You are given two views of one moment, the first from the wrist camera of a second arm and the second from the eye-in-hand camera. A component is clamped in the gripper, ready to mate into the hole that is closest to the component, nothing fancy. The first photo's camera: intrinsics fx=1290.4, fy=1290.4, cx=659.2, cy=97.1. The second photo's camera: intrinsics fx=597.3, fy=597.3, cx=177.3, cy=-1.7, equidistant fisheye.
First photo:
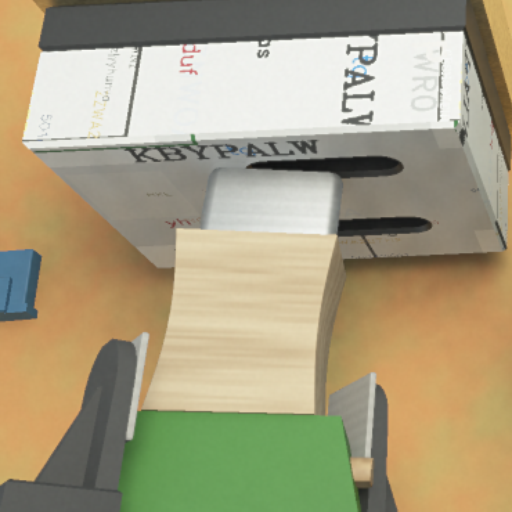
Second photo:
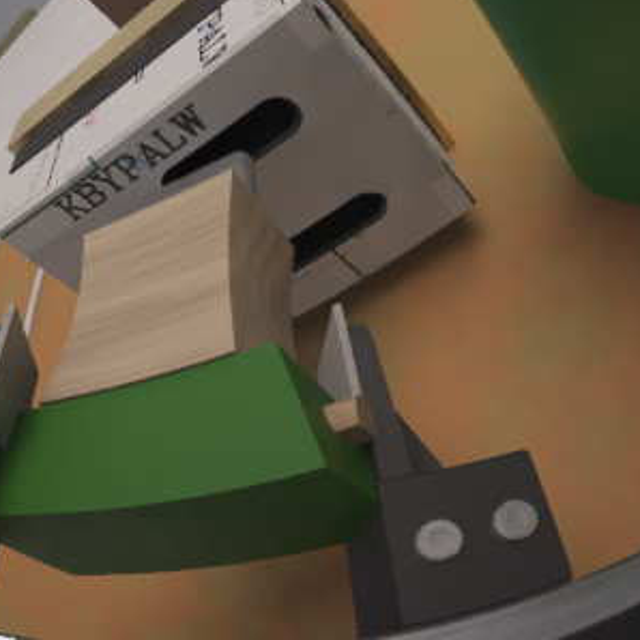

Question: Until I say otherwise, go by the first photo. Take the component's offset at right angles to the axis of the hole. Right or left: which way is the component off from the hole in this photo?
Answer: It's off to the left.
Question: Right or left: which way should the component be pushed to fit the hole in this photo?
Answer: It should be pushed to the right.
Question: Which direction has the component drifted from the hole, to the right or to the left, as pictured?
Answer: It has drifted to the left.
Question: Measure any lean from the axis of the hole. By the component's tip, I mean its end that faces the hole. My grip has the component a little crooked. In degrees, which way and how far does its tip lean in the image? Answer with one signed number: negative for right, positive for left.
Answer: -2°
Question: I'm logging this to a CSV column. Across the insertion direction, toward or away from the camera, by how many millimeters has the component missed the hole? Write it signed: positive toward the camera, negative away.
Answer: -3.3
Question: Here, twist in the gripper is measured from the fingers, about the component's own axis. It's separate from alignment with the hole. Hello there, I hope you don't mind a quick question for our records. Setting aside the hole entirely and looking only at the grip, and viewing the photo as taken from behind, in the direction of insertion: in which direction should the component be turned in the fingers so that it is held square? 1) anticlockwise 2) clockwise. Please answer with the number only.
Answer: 2
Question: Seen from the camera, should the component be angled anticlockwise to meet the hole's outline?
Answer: Yes
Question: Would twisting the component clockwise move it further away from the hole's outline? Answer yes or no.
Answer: Yes
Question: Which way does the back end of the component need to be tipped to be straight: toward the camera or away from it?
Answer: The back end needs to be tipped away from the camera.
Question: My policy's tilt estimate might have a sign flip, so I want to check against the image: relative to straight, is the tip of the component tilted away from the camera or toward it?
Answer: The tip is tilted away from the camera.
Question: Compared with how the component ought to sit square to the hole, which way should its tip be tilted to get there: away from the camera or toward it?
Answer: Toward it
